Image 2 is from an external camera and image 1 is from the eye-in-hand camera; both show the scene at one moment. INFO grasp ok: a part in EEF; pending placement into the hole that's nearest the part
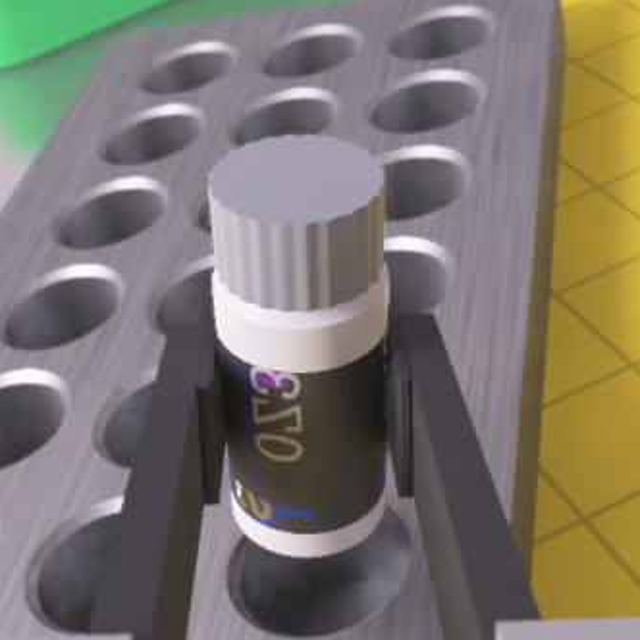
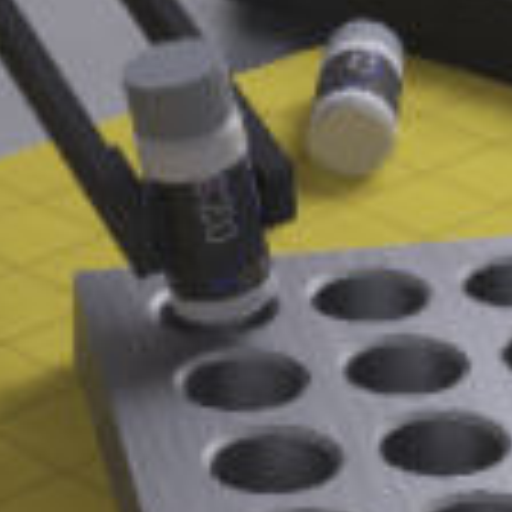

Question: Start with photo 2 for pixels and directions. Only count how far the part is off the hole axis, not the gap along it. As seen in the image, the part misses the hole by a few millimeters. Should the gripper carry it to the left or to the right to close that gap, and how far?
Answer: To the left, 2.4 mm
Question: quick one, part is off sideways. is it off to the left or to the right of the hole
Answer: to the right
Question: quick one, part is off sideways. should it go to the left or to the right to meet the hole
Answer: to the left
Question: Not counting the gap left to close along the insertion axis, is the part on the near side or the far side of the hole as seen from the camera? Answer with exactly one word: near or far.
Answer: near
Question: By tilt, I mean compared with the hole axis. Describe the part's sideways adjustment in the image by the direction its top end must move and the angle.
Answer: Right, 11°
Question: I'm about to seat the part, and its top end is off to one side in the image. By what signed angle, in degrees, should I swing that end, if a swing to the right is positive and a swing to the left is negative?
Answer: 11°
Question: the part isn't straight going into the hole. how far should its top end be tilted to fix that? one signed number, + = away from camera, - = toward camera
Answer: +4°
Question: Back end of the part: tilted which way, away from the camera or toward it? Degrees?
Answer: Toward the camera, 4°
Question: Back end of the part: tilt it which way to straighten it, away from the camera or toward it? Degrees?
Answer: Away from the camera, 4°
